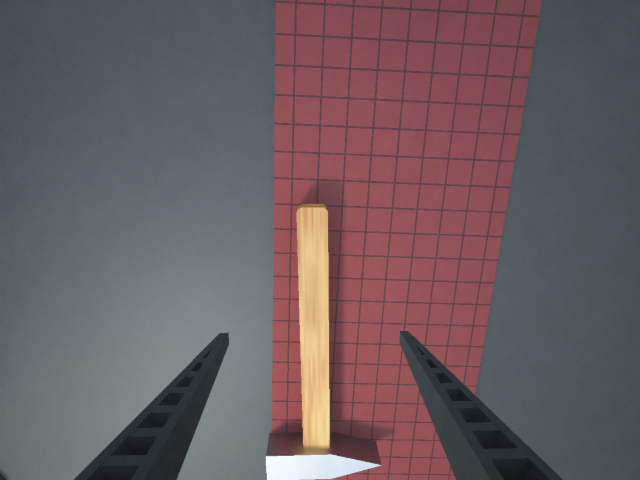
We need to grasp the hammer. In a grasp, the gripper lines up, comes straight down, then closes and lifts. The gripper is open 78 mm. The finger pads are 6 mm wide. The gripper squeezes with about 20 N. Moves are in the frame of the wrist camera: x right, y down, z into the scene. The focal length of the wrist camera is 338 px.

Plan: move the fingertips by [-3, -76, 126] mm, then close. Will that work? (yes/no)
no
